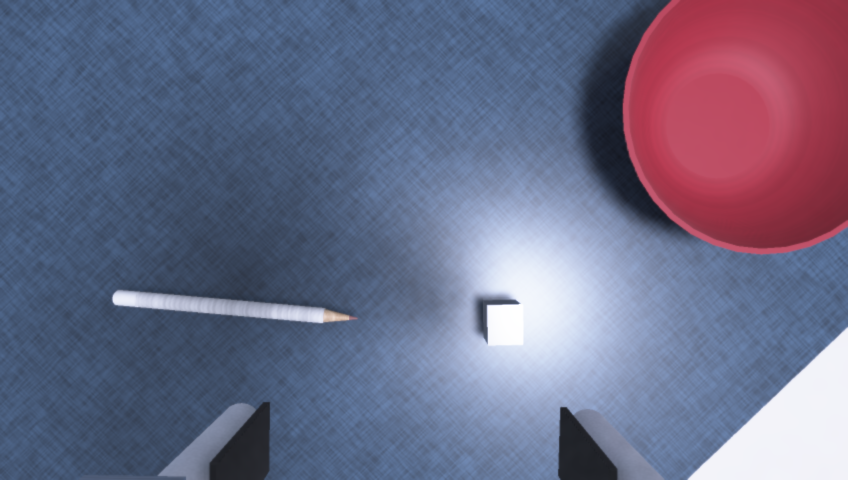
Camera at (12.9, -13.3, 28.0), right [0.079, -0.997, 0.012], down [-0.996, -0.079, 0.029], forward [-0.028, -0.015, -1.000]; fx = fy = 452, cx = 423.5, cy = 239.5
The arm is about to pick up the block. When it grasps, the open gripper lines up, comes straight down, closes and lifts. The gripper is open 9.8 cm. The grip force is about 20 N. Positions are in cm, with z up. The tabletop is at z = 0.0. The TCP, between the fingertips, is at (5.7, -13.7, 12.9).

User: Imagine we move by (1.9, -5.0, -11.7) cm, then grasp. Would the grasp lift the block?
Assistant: Yes

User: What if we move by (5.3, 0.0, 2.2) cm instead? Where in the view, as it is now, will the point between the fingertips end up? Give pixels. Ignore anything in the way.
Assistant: (428, 292)

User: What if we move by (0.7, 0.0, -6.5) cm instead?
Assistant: (417, 361)

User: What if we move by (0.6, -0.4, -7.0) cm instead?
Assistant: (424, 359)

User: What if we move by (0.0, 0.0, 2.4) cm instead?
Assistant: (414, 477)

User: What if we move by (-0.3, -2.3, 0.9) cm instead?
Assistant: (486, 466)
